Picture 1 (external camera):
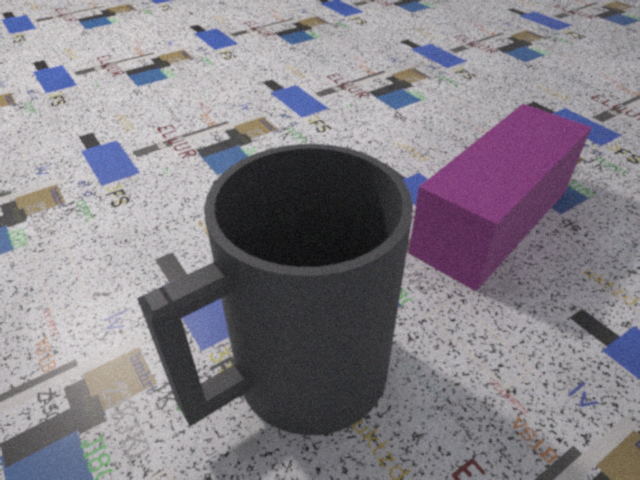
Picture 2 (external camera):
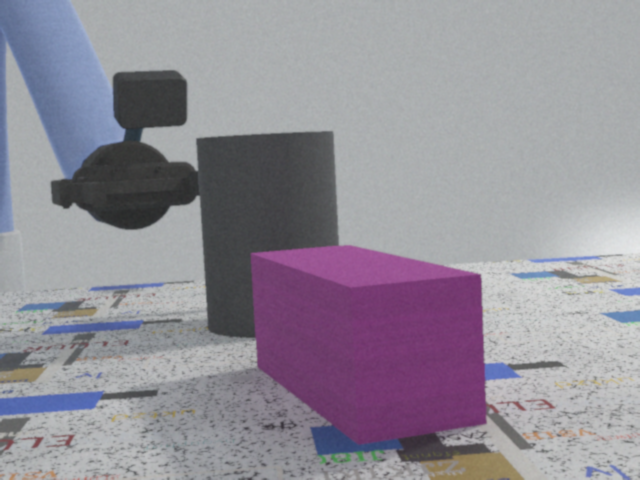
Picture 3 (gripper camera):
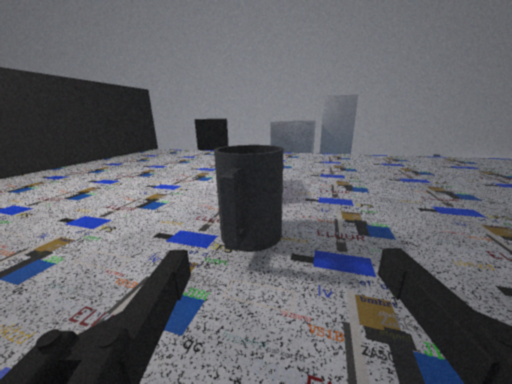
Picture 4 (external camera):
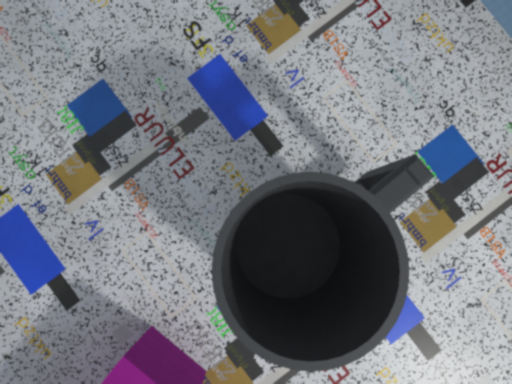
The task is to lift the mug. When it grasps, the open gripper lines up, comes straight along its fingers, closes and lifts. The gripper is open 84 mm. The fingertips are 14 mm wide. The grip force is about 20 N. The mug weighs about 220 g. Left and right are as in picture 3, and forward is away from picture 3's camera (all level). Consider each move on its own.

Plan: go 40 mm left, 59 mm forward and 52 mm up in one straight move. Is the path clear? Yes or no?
Yes

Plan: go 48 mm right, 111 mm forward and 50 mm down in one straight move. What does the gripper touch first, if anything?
The table

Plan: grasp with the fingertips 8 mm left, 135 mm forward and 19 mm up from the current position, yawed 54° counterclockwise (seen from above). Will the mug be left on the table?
Yes

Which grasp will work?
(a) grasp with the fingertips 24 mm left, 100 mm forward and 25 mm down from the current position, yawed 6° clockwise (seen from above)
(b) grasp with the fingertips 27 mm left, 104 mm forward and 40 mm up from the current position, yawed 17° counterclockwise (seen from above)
(a)

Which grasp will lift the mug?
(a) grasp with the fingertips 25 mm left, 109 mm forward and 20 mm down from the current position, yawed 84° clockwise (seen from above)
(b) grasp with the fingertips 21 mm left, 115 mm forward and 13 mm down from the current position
(b)

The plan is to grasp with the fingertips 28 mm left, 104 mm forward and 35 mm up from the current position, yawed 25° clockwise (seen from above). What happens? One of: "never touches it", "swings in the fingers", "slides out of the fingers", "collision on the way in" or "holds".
never touches it
